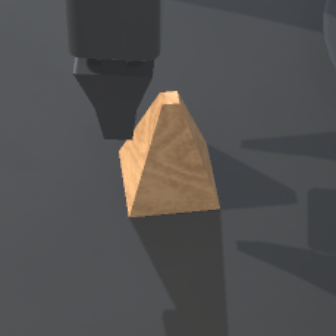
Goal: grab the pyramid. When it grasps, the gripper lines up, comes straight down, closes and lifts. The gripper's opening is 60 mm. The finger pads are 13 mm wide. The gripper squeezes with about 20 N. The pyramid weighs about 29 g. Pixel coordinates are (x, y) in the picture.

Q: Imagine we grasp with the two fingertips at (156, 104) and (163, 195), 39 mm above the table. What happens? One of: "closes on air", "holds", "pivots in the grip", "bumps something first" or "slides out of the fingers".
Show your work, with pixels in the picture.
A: Way in: clear.
The fingers overlap it by 18 mm from their tips.
Width at the pads: 20 mm
Once gripped, the pads press on it about 20° from head-on.
Weight: about 29 g
Center of mass: (169, 156), 5 mm horizontally from the middle of where it's gripped
The pads can hold that.
Answer: holds
